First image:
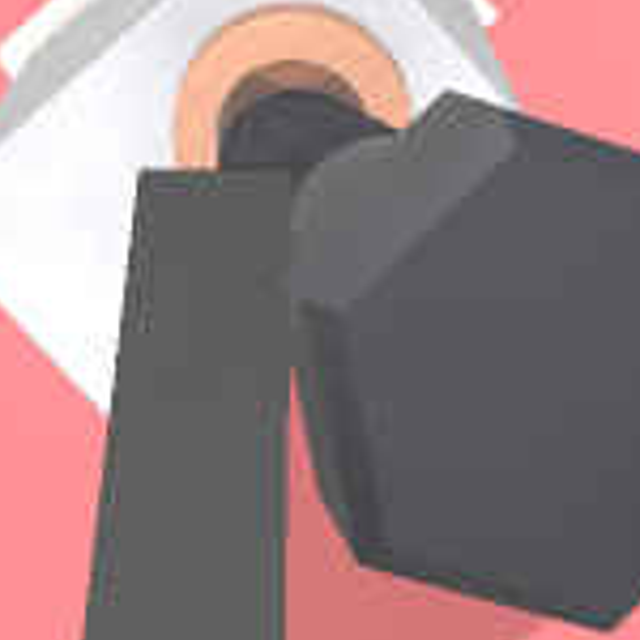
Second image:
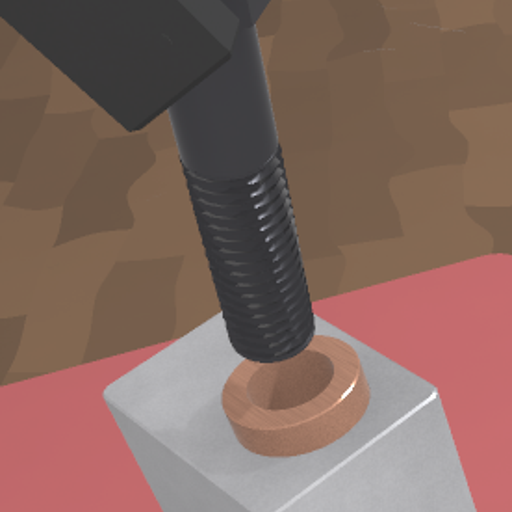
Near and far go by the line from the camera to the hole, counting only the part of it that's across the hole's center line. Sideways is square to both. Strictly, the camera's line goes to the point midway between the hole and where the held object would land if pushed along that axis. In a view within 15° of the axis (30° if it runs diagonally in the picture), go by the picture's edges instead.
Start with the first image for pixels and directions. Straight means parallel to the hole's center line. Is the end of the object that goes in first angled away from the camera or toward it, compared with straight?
away
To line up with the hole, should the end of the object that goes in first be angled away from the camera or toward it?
toward
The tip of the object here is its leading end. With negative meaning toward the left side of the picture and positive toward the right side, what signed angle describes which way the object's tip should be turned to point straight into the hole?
+9.6°
